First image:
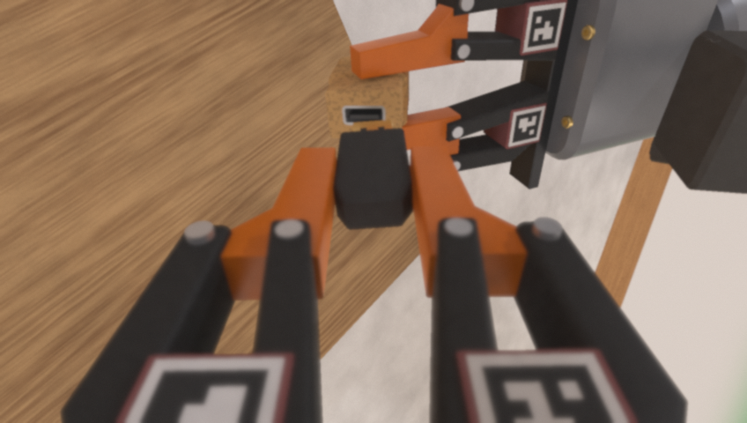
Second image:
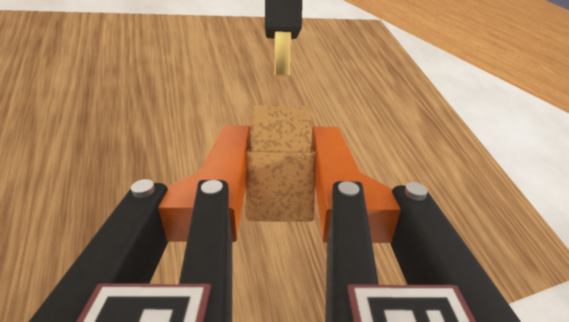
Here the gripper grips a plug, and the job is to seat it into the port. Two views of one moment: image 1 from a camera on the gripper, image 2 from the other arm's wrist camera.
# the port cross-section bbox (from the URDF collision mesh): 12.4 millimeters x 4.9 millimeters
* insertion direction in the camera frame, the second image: [-0.01, 1.00, 0.09]
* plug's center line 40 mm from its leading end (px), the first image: (373, 201)
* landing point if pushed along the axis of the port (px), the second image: (281, 107)
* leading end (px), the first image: (372, 127)
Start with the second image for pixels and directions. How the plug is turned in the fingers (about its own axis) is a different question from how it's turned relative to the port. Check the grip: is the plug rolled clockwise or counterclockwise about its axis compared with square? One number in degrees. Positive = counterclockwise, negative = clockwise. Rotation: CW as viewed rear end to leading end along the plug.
+4.0
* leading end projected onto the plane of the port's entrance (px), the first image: (375, 115)
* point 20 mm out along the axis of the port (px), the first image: (355, 143)
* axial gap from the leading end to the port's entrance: 0.92 cm
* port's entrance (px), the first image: (363, 115)
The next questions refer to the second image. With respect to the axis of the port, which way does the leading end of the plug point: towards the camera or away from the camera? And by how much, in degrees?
away, 6.4°
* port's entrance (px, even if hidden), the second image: (281, 107)
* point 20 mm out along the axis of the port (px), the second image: (282, 43)
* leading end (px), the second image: (281, 76)
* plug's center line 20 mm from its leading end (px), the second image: (282, 5)
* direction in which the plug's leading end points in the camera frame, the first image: [-0.01, -0.56, 0.83]
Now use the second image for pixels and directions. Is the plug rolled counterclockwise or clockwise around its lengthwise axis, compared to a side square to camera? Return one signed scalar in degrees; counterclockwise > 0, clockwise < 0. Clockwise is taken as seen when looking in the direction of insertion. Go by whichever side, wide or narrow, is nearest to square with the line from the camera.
+1.8
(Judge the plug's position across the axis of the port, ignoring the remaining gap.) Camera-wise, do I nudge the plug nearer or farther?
farther
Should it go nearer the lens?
No
